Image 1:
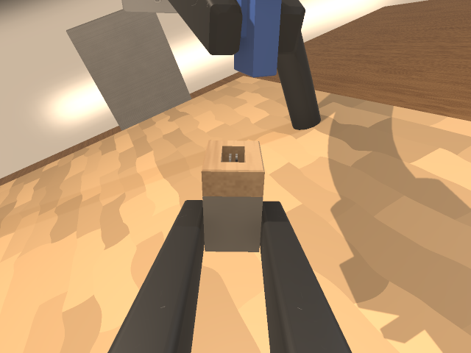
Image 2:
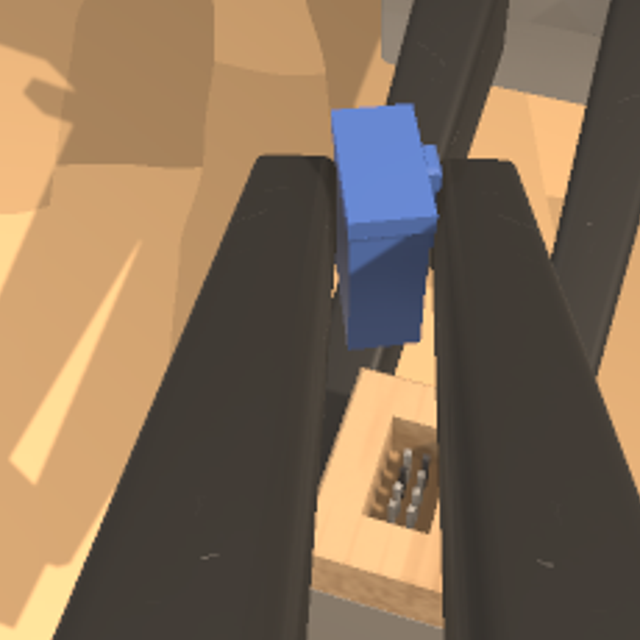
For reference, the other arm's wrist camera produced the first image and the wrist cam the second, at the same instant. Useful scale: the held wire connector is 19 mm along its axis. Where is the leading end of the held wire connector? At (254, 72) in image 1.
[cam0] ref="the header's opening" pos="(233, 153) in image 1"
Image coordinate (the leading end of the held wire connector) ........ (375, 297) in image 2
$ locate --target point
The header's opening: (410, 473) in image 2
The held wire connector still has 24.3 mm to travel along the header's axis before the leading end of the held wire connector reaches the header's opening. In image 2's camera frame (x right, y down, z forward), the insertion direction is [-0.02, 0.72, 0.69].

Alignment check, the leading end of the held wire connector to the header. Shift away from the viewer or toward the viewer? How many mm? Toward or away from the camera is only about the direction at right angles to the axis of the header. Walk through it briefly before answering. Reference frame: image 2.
Image 2: tip at (375, 297), header at (410, 473)
Image 1: tip at (254, 72), header at (233, 153)
Let g be the gap along the axis, d the offset away from image 2's camera, and s the offset to the right in image 2
s ≈ -4.2 mm
In image 2 it looks 15.0 mm out along the axis: 0.47 g + 0.88 d + 0.03 s = 15.0
In image 1 it looks 20.8 mm out along the axis: 0.91 g - 0.41 d - 0.1 s = 20.8
Solving: g = 24.3 mm, d = 4.2 mm
Final answer: toward, 4.2 mm
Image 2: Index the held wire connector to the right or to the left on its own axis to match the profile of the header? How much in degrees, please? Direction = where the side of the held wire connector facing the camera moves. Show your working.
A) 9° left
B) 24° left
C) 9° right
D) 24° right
Across its tip, its midline runs from (340, 301) to (410, 294)
Matched to the header, that would run from (342, 289) to (409, 306)
So it's rolled about 24° to the right
Final answer: B
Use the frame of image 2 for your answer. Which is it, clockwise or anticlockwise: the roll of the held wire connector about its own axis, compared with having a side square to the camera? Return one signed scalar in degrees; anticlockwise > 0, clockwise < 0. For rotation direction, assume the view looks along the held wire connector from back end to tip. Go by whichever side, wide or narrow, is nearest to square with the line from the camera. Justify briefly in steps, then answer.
Across its tip, its midline runs from (340, 301) to (410, 294)
Square to the camera, that would run from (340, 296) to (411, 299)
So it's rolled about 10° anticlockwise
Final answer: 10
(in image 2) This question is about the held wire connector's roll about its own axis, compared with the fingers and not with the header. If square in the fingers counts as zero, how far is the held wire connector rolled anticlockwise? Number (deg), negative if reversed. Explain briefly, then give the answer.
Across its tip, its midline runs from (340, 301) to (410, 294)
Square in the fingers, that would run from (340, 296) to (411, 298)
So it's rolled about 9° anticlockwise
Final answer: 9
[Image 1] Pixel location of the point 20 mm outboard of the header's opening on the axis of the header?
(234, 86)
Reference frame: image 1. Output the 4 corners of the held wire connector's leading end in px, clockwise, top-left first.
(233, 70), (255, 68), (276, 75), (252, 77)
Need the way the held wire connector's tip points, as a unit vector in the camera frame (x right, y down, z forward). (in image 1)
[-0.01, 0.87, 0.49]
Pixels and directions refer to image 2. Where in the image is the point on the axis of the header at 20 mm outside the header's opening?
(418, 365)
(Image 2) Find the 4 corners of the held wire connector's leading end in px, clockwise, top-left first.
(334, 253), (401, 247), (420, 344), (347, 352)
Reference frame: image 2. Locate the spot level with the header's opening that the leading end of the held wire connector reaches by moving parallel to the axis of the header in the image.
(372, 434)
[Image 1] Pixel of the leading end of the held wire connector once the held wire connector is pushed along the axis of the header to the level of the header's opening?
(250, 158)
